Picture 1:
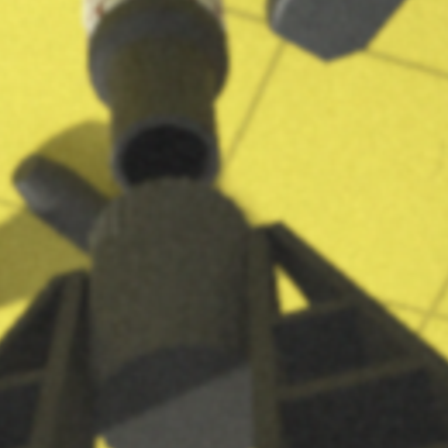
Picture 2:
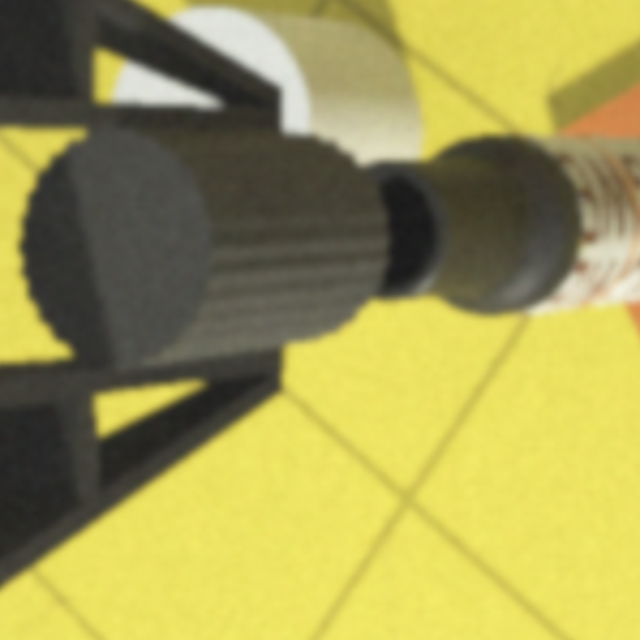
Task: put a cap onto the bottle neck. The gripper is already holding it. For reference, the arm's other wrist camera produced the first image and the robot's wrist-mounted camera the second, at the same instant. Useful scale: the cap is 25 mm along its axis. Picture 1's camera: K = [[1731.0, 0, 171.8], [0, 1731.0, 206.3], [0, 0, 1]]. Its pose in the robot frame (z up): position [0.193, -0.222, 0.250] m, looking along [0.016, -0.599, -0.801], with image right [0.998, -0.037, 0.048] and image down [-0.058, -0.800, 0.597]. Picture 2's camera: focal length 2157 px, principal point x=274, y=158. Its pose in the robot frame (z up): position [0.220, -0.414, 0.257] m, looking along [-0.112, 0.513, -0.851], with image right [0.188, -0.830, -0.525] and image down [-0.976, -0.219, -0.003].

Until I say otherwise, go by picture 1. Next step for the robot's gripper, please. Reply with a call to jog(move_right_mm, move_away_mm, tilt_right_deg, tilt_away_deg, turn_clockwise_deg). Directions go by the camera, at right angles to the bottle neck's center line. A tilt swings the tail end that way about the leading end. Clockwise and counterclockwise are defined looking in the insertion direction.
jog(0.1, 0.0, 0, 0, 0)

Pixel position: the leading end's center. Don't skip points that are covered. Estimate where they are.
x=171, y=243

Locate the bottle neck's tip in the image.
x=166, y=162

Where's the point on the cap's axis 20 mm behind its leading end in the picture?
x=181, y=378

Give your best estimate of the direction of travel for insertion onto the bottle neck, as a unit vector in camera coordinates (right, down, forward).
[-0.05, -0.60, 0.80]

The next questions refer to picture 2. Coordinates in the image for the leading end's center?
x=296, y=236

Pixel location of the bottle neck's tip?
x=383, y=231

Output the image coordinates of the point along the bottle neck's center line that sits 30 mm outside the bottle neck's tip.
x=182, y=241

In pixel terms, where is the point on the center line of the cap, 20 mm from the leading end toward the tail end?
x=150, y=245

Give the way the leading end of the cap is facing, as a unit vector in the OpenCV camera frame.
[0.52, 0.00, 0.85]

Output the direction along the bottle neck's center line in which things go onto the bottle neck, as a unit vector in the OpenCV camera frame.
[0.53, 0.00, 0.85]

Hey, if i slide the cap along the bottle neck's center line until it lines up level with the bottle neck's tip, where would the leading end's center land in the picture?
x=383, y=232

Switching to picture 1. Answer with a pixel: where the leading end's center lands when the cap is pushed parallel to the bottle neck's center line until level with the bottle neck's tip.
x=165, y=162
